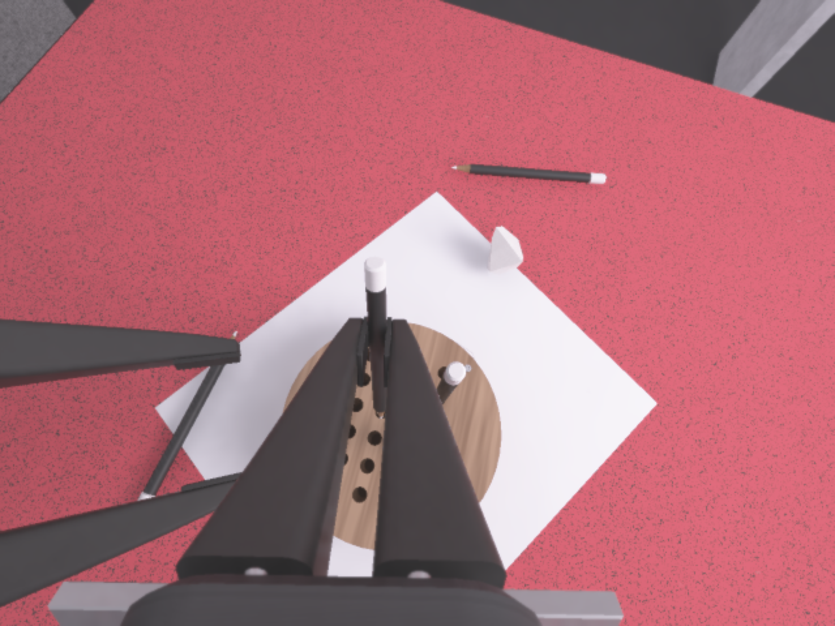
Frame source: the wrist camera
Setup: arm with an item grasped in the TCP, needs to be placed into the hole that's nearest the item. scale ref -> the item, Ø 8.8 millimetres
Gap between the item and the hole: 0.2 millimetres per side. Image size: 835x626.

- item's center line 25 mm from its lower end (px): (380, 398)
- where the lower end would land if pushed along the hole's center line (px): (381, 419)
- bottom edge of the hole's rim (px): (381, 418)
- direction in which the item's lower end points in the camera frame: [-0.04, 0.65, 0.76]

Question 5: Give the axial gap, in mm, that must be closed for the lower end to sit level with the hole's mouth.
Unclear from nearly end-on: about 0 to 17 mm. A look from the side would settle it.

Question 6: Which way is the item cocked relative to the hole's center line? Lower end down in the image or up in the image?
down

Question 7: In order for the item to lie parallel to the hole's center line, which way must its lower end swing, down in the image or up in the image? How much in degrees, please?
21 degrees up

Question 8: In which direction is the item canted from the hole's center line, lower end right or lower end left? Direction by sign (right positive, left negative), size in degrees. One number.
-1

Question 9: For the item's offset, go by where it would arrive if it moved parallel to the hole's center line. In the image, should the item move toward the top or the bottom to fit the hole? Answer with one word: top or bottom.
top

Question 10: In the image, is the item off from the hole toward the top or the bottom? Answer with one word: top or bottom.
bottom
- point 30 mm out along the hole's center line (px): (379, 406)
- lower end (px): (381, 418)
